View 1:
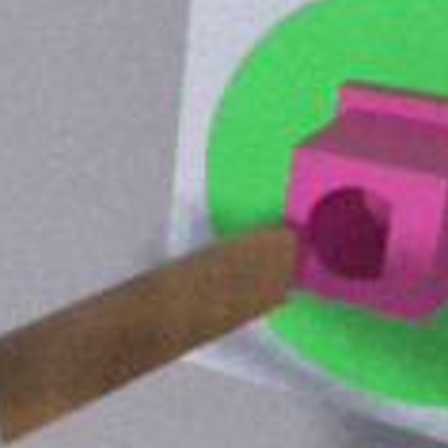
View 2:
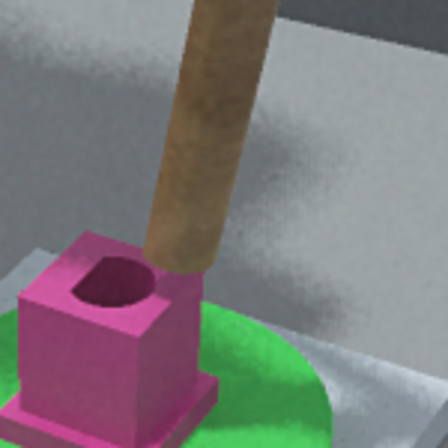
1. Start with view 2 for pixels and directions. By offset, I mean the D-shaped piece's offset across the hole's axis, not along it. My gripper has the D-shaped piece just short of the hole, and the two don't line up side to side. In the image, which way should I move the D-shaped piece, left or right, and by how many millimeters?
Left, 7 mm
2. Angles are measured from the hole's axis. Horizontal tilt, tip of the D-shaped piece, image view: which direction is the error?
Left
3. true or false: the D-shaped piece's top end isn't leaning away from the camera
true
